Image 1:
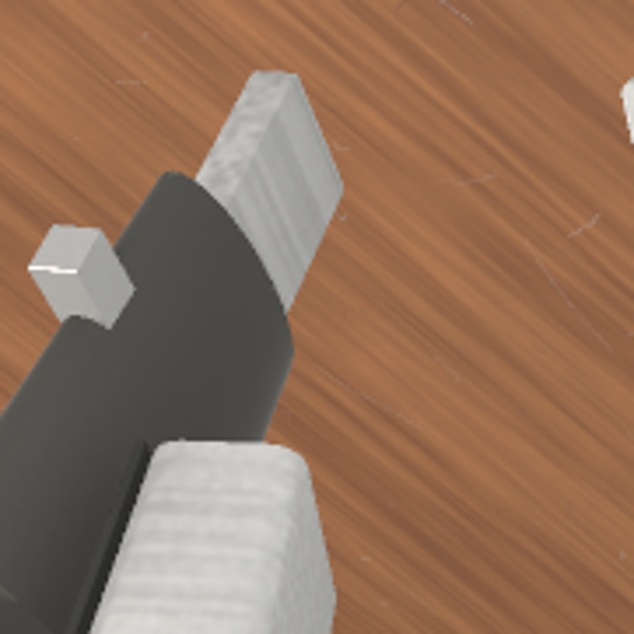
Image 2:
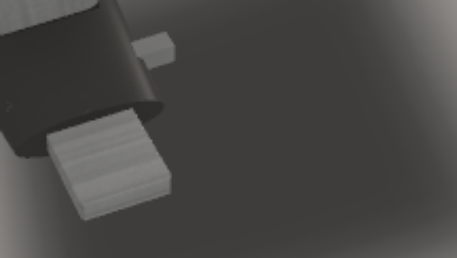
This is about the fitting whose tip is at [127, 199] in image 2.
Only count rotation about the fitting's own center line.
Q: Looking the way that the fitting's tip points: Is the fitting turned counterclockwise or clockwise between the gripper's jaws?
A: counterclockwise
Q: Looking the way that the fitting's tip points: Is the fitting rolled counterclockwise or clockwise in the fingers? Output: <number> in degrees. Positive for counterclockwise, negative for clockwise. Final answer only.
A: 7
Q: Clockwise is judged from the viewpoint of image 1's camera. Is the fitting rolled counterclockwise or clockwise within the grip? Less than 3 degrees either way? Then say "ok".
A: counterclockwise
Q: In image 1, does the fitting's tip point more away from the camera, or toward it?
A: away
